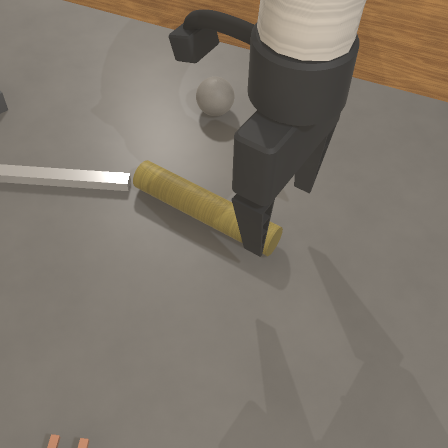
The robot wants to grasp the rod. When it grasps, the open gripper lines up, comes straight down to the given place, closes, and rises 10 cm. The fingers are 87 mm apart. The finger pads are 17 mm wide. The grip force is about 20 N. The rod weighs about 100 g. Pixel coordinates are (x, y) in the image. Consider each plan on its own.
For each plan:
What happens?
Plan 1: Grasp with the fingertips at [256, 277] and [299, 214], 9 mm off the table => It's held firmly, and lifts cleanly.
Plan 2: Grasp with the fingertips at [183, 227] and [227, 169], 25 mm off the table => It slips out of the fingers as they lift.
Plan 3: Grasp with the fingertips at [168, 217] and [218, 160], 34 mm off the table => The fingers miss it, and close on air.
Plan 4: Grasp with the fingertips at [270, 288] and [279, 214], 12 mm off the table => It slips out as the fingers close.
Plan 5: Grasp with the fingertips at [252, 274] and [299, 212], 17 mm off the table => It's held firmly, and lifts cleanly.
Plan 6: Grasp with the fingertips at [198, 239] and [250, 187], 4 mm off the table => It's held firmly, and lifts cleanly.
